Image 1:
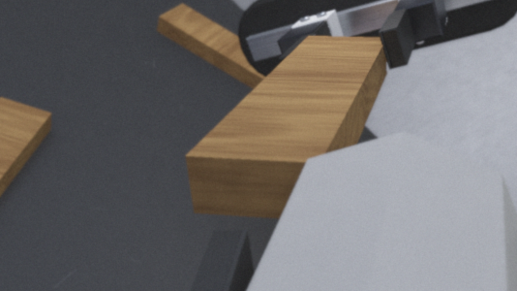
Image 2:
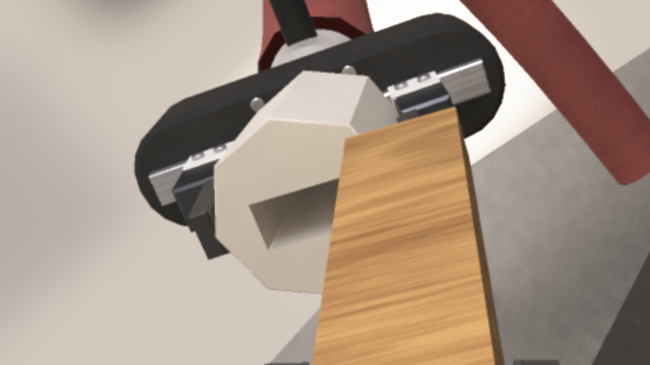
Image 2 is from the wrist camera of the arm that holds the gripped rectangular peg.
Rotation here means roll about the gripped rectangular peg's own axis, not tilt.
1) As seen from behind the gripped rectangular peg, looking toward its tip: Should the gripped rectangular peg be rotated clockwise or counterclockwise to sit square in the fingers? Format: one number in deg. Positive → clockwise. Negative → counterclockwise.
+16
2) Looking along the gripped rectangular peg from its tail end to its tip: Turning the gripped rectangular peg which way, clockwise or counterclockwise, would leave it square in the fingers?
Clockwise
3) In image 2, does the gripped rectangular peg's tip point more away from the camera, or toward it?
Away
